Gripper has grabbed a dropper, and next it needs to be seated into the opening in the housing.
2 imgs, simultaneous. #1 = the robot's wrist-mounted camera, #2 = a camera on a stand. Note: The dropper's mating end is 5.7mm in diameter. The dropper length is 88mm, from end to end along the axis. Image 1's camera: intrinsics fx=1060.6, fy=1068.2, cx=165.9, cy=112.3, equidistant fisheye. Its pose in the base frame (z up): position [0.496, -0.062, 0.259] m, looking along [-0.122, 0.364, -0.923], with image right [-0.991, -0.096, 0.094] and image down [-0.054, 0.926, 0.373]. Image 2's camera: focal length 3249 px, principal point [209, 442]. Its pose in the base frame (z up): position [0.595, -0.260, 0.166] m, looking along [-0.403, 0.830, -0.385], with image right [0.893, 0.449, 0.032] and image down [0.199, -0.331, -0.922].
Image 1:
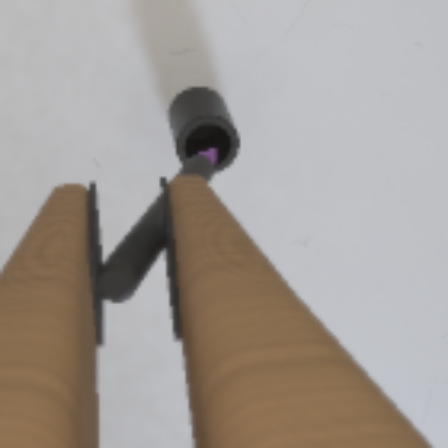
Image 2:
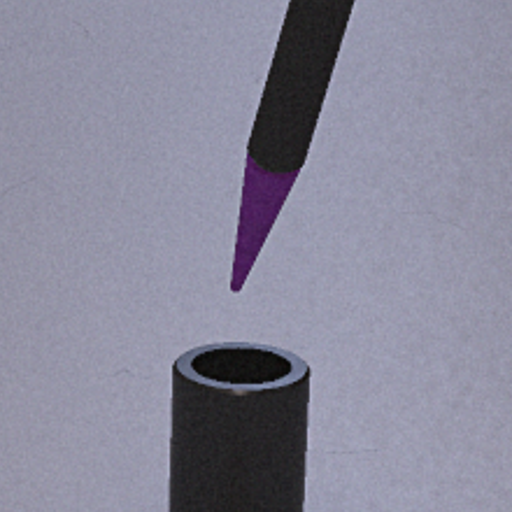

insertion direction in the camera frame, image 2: [-0.03, 0.92, 0.38]
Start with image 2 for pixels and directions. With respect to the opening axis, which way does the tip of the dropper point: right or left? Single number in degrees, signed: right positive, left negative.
-12
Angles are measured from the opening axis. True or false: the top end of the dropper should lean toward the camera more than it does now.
False
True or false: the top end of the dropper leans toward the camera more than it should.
True
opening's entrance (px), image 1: [208, 146]
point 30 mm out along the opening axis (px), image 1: [227, 206]
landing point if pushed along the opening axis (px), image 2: [232, 375]
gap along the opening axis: 9.7 mm
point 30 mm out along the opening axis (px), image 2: [251, 93]
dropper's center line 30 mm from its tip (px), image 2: [306, 52]
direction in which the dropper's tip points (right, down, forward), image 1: [0.20, -0.18, 0.96]
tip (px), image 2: [235, 288]
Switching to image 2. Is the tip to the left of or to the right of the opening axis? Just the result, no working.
left
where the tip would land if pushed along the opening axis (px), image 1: [207, 133]
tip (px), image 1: [213, 150]
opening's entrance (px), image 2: [241, 365]
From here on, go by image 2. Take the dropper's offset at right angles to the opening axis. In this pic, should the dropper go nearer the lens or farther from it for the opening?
Farther
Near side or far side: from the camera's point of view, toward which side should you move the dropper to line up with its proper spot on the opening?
Far side
